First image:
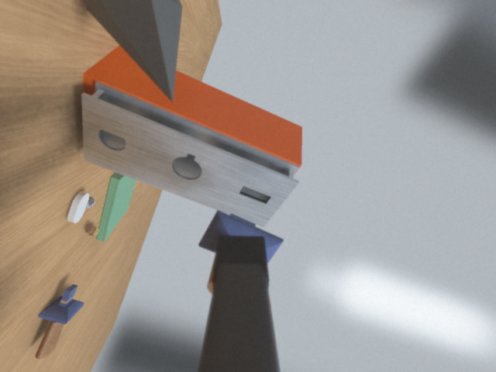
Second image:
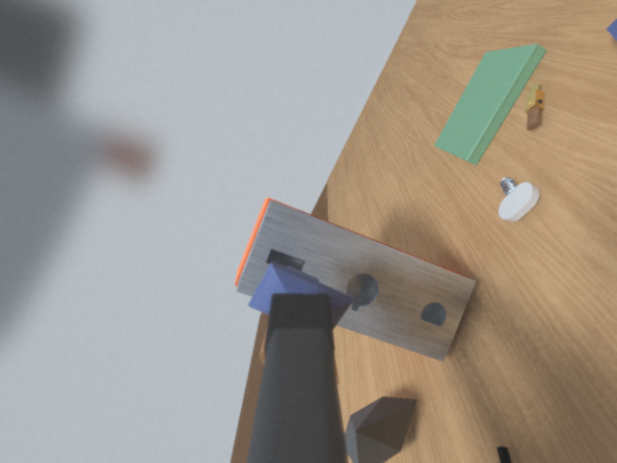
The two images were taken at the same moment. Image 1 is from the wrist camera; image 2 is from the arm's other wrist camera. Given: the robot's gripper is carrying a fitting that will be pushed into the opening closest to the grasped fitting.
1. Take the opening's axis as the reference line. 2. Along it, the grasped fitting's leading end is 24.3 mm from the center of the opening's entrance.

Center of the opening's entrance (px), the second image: [285, 261]
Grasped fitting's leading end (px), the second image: [301, 275]
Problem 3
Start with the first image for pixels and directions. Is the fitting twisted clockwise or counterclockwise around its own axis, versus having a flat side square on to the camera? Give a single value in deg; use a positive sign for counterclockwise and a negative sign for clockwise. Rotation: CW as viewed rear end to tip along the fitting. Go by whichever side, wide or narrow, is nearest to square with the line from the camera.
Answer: -26
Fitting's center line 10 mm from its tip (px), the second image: [301, 287]
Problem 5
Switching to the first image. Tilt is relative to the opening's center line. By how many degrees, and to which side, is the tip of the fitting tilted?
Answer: 6° to the left
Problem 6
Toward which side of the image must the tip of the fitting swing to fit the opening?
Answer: Right
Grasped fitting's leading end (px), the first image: [241, 221]
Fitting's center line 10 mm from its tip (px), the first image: [241, 231]
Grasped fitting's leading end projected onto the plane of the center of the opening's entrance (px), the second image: [295, 266]
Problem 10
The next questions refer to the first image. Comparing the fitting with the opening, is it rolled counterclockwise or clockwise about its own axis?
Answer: Clockwise
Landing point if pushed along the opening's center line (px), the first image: [247, 191]
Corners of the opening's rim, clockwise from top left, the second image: [271, 249], [303, 261], [299, 273], [267, 262]
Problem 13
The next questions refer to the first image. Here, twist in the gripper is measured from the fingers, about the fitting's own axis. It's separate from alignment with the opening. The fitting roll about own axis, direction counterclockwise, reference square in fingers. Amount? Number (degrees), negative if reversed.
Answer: -26
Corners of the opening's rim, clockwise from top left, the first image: [243, 186], [270, 197], [265, 203], [240, 193]
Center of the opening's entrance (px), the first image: [255, 195]
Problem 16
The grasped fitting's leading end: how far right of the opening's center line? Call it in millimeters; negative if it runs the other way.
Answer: -5.2
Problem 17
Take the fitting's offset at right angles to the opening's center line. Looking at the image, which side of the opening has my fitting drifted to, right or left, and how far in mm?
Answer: Left, 5.2 mm
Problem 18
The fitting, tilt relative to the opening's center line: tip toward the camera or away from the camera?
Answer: Away
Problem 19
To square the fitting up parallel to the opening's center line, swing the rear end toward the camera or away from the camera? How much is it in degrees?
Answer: Away, 21°
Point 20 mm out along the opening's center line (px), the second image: [289, 269]
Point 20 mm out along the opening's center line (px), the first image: [250, 219]
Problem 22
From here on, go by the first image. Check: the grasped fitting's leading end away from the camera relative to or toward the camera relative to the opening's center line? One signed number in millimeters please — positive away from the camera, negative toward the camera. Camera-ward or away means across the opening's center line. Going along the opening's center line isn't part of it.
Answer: -1.9
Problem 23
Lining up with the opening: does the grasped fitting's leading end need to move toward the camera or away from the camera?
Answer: Away
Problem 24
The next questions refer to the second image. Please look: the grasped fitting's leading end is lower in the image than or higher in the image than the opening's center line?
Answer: Lower
